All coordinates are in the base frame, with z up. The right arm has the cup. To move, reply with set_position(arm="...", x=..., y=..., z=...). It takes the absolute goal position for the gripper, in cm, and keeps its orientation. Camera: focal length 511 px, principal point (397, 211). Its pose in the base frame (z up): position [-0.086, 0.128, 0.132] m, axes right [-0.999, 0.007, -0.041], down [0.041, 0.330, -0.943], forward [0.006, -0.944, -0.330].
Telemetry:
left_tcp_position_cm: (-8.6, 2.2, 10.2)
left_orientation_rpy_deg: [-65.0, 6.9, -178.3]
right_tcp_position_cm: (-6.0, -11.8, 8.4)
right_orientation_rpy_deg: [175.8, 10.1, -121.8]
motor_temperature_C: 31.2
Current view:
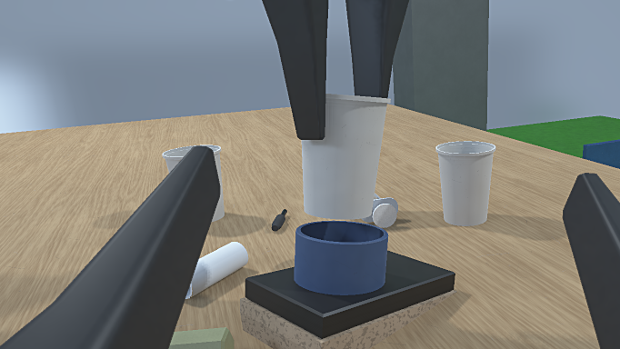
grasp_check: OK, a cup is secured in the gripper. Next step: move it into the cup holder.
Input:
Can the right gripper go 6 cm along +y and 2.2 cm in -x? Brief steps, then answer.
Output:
Now at (-6.0, -11.8, 8.4)
Move by (-2.2, 6.0, 0.0)
x: -6.0 - 2.2 = -8.2
y: -11.8 + 6.0 = -5.8
z: 8.4 + 0.0 = 8.4
So: set_position(arm="right", x=-8.2, y=-5.8, z=8.4)
